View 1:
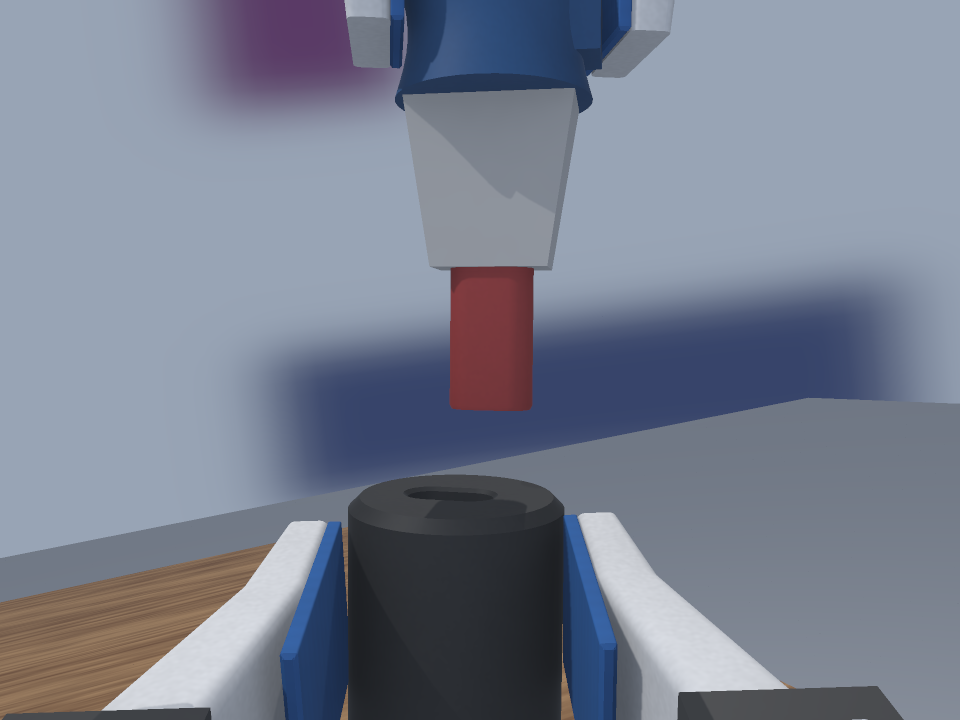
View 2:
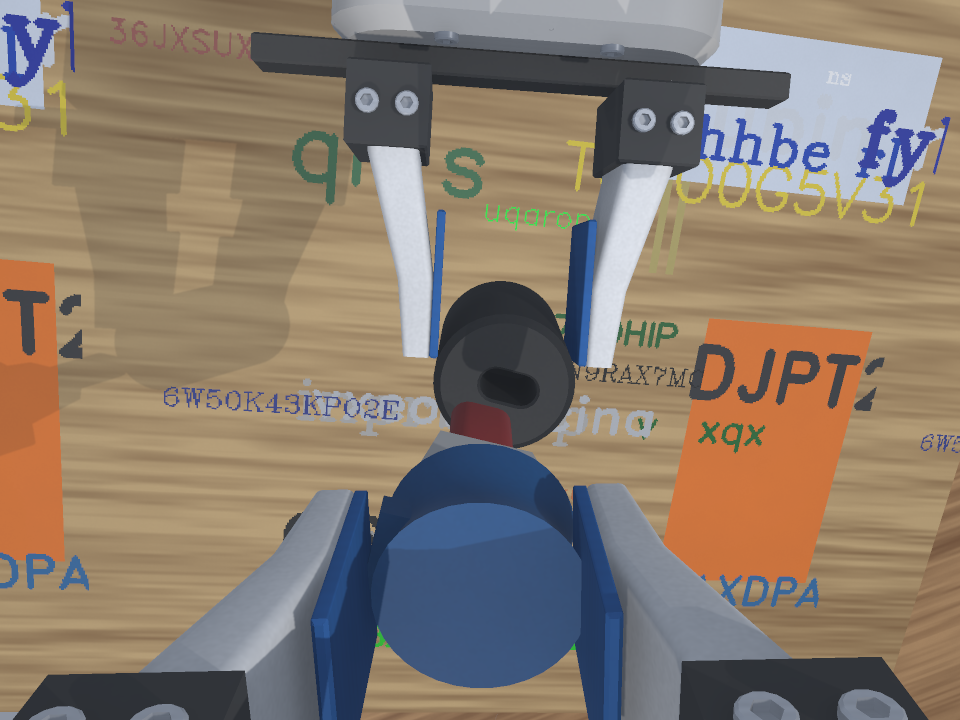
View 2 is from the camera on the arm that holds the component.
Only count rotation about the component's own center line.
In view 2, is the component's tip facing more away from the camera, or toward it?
Away
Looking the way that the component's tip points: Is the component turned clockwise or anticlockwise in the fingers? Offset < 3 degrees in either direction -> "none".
Clockwise
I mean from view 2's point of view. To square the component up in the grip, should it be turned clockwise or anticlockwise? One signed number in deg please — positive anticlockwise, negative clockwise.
16
